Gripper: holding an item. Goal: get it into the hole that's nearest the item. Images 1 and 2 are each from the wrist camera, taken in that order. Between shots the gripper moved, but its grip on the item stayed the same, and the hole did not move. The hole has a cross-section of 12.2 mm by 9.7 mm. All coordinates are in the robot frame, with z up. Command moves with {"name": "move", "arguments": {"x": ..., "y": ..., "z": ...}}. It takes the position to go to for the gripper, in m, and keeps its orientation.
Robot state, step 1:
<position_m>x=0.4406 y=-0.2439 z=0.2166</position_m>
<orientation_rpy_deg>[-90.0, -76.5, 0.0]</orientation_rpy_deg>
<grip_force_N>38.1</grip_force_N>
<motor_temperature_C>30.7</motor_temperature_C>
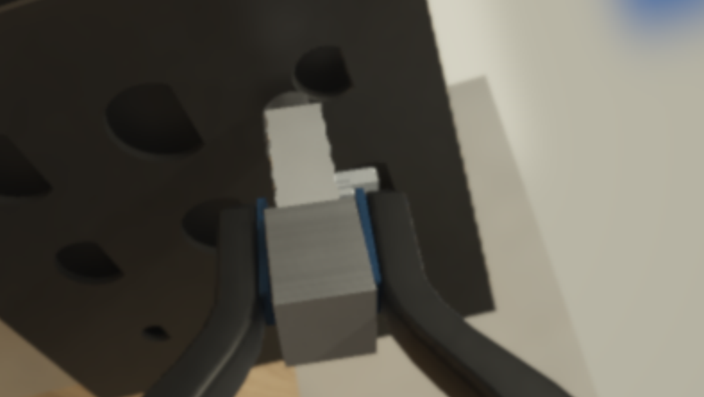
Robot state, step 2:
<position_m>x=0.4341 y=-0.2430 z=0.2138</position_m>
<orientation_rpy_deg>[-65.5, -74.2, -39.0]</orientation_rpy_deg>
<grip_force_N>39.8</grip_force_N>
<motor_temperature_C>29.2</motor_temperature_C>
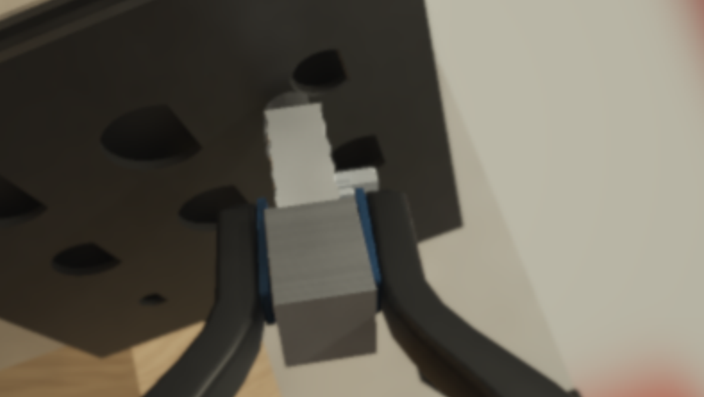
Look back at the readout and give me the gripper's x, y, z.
x=0.4341 y=-0.2430 z=0.2138
